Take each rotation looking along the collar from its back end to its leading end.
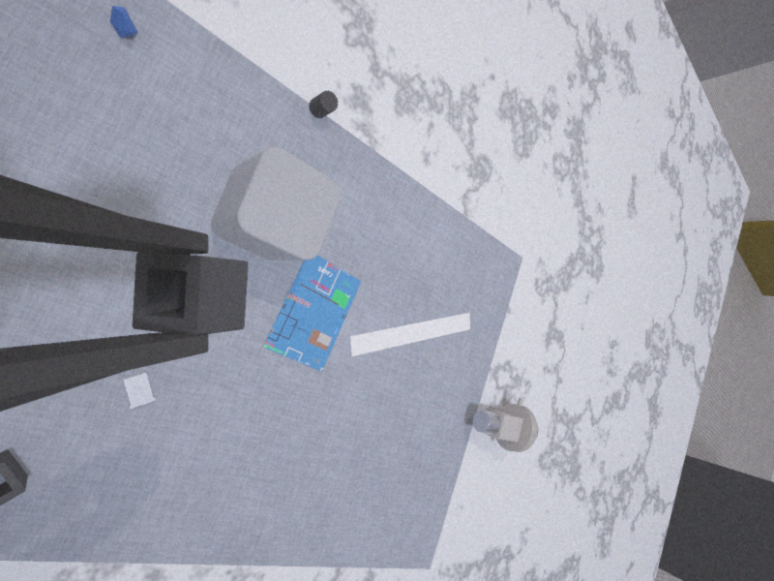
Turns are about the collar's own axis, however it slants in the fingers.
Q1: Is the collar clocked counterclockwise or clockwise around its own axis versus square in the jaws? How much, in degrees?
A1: 4° clockwise

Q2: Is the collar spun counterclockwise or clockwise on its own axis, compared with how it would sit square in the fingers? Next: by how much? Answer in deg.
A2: 4° clockwise

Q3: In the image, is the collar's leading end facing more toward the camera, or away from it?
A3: away
